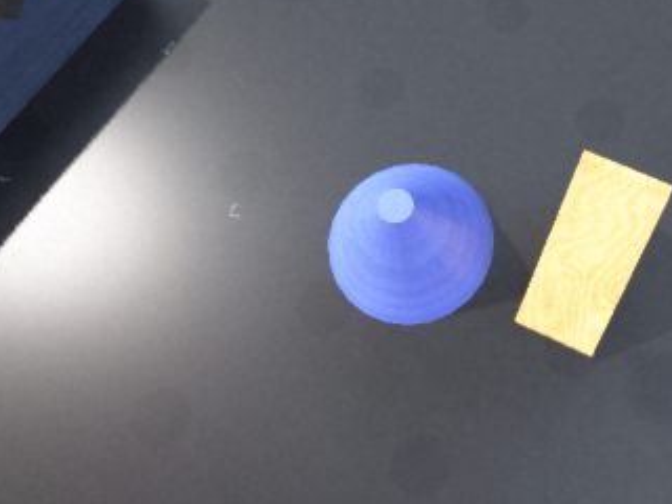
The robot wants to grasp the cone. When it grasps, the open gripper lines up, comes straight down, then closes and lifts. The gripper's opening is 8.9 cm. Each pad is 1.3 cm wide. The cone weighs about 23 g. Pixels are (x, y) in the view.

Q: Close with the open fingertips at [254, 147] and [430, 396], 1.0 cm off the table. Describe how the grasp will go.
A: A finger catches its edge, and pushes it aside.
